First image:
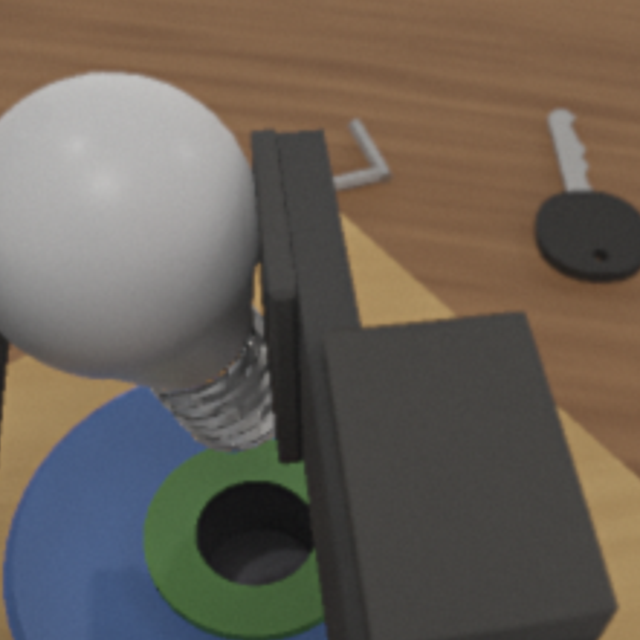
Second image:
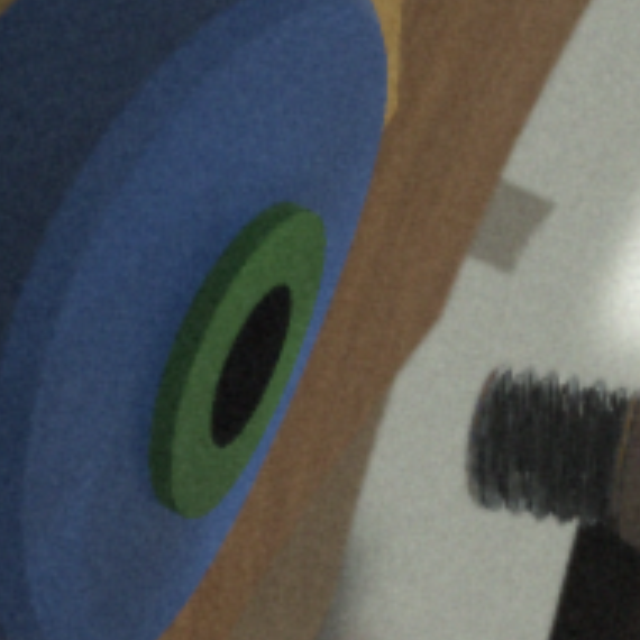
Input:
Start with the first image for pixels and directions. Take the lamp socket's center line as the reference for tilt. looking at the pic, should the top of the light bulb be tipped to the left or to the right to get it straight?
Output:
right

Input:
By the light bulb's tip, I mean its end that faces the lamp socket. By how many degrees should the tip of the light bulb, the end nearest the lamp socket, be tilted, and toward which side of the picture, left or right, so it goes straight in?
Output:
20° to the left

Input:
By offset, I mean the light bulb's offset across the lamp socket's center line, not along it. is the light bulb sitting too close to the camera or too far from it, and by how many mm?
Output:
too far from the camera, 4.3 mm
